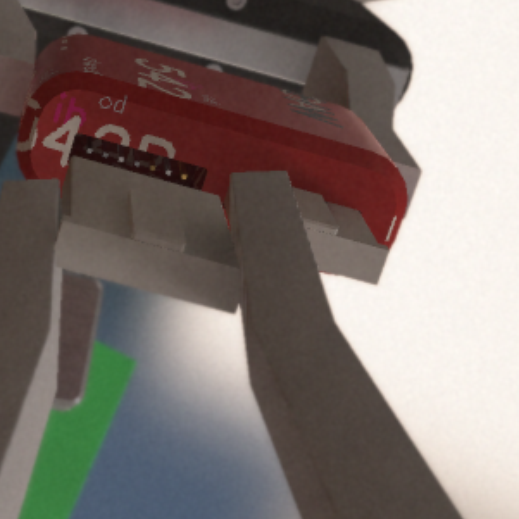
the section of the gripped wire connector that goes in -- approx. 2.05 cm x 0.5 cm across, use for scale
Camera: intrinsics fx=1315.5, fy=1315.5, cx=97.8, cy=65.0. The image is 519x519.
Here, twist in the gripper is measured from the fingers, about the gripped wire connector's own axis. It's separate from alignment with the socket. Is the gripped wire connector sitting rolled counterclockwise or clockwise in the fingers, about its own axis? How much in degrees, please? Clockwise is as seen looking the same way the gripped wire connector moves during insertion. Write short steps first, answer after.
Across its leading end, its midline runs from (66, 171) to (214, 212)
Square in the fingers, that would run from (63, 195) to (218, 189)
So it's rolled about 19° clockwise
Answer: Clockwise, 19°
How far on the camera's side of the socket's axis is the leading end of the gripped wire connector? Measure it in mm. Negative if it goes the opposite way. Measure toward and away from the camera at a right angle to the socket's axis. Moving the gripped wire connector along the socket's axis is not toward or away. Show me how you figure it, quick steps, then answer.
Leading end at (141, 192), socket at (137, 166)
Gap along the axis ≈ 23.9 mm
Pushed straight in, it lands at (134, 140)
Its miss has a component of 26.3 px towards the camera
Scale that way ≈ 6.36 px/mm
Offset = 26.3 / 6.36 = 4.1 mm
Answer: +4.1
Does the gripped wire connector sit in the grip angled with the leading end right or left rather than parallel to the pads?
Left
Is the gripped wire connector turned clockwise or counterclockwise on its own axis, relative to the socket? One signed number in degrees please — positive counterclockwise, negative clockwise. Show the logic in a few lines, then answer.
Across its leading end, its midline runs from (66, 171) to (214, 212)
Matched to the socket, that would run from (66, 171) to (214, 212)
So it's rolled about 0°
Answer: 0
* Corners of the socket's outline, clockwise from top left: (75, 132), (208, 168), (198, 201), (66, 164)
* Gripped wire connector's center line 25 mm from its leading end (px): (149, 262)
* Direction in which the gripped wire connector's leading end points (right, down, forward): [-0.01, -0.23, 0.97]
